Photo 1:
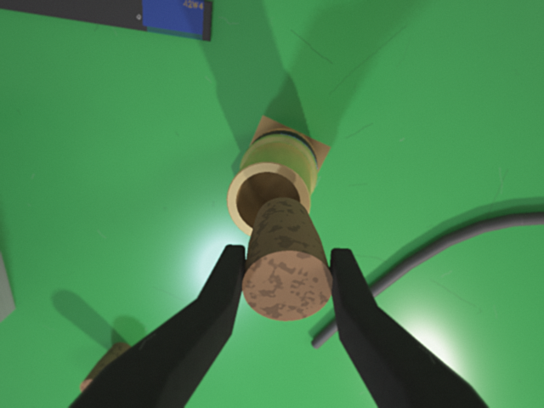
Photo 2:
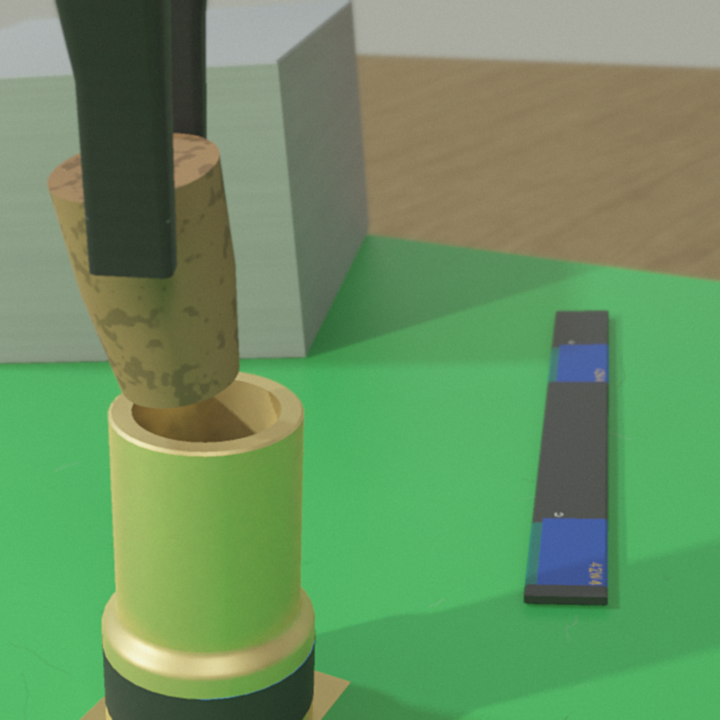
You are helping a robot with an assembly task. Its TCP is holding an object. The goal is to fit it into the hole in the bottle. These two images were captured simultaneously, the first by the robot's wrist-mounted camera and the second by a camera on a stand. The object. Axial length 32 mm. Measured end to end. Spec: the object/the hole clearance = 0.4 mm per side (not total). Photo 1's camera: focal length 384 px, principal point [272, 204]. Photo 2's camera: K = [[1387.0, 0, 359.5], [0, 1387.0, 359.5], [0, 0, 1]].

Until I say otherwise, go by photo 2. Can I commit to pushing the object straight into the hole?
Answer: Not yet. Tilt the object's rear end 9.8° right and 5.7° farther from the camera, pivoting on its leading end. Move the object 3.7 mm right and 5.2 mm farther from the camera. Then slide it straight in.
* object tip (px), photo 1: [282, 220]
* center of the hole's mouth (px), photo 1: [268, 203]
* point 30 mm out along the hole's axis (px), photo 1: [254, 241]
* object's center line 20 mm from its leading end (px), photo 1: [285, 258]
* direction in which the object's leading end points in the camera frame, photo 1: [-0.01, -0.48, 0.88]
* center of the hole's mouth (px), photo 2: [206, 408]
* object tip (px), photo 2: [180, 375]
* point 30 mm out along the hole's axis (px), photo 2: [204, 213]
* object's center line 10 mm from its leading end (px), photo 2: [166, 314]
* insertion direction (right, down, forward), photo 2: [-0.03, 0.92, 0.40]
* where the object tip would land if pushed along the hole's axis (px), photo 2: [181, 424]
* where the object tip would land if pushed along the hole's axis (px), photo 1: [284, 212]
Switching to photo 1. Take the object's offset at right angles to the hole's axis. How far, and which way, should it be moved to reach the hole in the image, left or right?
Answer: 6.2 mm left
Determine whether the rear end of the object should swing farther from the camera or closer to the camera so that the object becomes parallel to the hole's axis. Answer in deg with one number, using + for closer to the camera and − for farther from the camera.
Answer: 7.0
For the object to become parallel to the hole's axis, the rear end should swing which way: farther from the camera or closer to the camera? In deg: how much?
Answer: 7.0° closer
